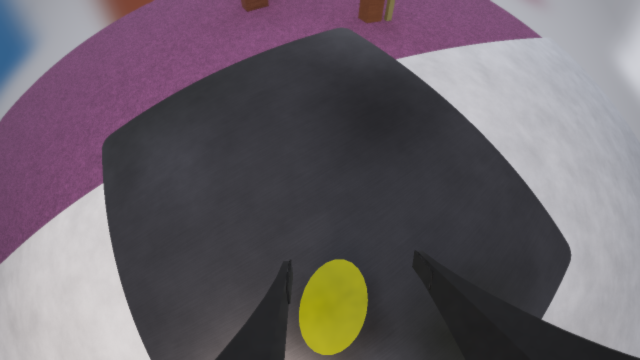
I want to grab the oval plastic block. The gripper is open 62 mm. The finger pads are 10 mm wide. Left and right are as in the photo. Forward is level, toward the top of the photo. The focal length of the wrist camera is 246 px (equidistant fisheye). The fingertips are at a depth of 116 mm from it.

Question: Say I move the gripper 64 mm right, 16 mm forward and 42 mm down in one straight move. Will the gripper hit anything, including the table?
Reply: Yes.

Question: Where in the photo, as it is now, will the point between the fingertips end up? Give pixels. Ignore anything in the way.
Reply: [432, 246]

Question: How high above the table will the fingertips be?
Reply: 18 mm

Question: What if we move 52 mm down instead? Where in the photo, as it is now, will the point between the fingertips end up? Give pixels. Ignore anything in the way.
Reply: [344, 275]

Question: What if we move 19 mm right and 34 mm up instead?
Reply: [416, 248]

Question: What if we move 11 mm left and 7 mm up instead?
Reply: [334, 263]

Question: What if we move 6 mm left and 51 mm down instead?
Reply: [335, 275]

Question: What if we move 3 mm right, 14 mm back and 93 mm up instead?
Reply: [473, 260]

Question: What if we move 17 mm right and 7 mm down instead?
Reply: [384, 265]

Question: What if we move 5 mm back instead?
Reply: [355, 274]
